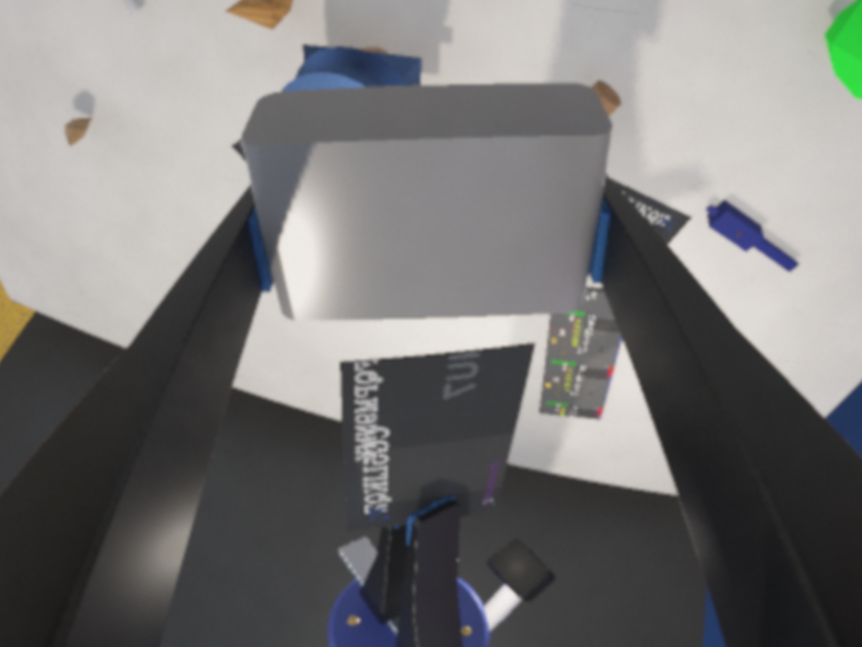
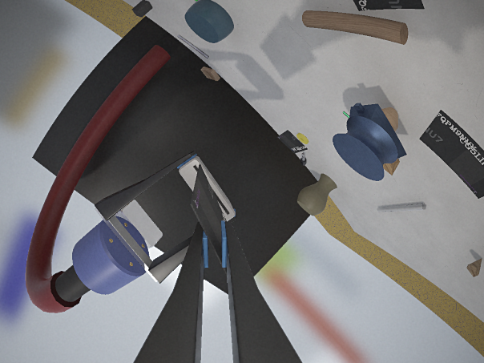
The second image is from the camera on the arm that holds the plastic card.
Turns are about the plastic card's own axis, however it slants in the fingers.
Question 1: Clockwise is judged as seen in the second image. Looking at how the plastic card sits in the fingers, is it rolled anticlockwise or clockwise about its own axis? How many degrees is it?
22.5 deg anticlockwise

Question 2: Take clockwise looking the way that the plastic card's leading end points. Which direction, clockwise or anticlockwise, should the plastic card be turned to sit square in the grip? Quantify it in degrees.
22.5 deg clockwise

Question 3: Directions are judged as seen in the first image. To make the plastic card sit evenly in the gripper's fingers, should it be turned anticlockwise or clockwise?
Anticlockwise

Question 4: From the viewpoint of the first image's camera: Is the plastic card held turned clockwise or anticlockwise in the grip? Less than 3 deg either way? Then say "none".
Clockwise
